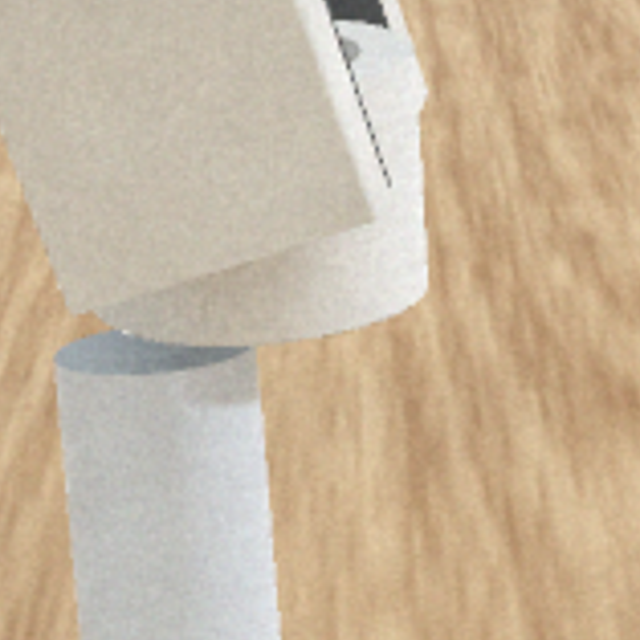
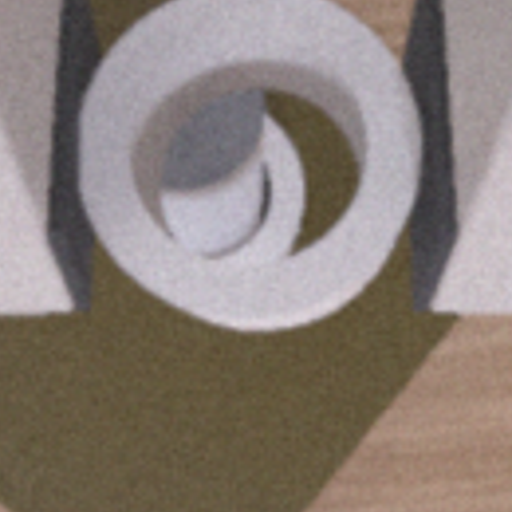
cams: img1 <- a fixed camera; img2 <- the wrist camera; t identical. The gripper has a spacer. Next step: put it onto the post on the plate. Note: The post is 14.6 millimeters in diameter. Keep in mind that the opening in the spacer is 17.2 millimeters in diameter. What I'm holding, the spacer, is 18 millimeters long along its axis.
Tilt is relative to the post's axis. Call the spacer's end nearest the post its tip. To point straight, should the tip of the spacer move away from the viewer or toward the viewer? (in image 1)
toward
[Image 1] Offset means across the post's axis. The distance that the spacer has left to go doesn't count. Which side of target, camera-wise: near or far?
Far.
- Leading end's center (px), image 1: [261, 295]
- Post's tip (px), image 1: [155, 348]
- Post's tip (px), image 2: [181, 110]
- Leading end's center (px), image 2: [260, 185]
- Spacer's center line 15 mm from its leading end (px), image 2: [249, 154]
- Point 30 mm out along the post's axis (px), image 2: [157, 7]
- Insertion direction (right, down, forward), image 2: [0.00, -0.05, 1.00]
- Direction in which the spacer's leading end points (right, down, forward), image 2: [0.06, -0.07, 1.00]
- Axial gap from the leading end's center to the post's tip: 1.8 mm
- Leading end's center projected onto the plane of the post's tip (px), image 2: [259, 188]
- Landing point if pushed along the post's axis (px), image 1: [263, 319]
